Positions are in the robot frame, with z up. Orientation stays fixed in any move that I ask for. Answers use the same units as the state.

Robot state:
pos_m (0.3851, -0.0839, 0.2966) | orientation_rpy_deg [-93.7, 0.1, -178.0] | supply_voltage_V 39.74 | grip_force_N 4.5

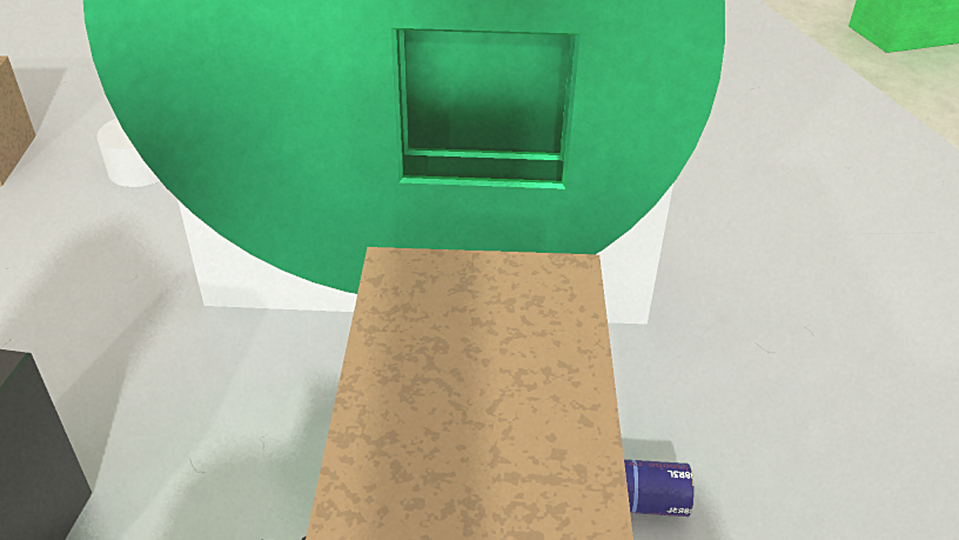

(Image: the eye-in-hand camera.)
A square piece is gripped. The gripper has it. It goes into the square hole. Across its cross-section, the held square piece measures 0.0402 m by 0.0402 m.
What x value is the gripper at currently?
0.3851

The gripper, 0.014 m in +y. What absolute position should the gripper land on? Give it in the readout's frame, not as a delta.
(0.3851, -0.0699, 0.2966)
